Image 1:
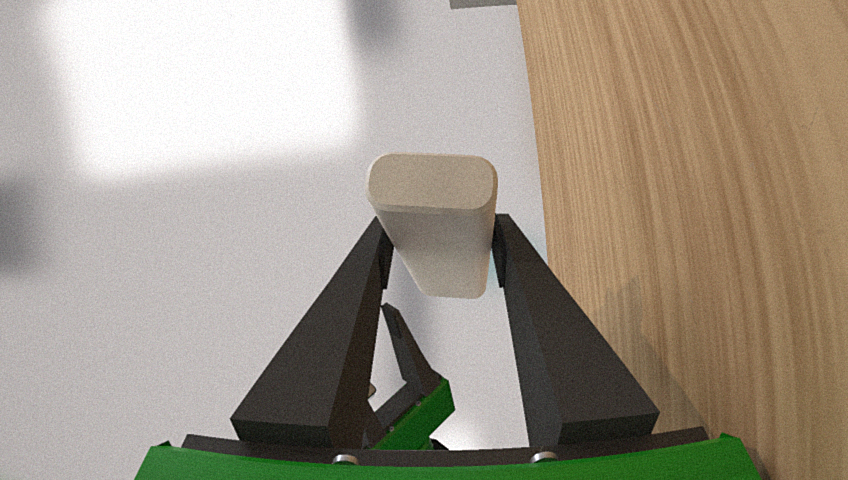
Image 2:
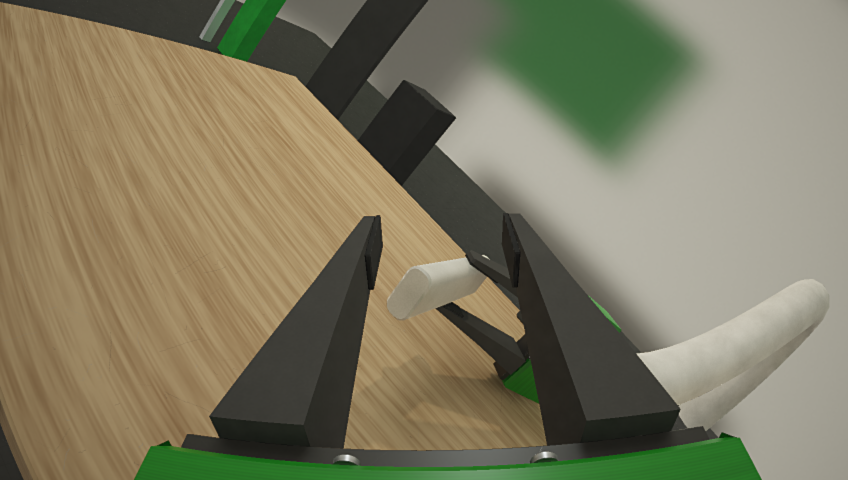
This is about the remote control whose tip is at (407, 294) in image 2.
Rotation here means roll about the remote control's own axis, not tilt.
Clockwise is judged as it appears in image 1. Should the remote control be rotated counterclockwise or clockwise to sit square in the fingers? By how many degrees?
6° counterclockwise
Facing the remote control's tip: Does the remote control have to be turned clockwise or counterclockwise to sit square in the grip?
clockwise
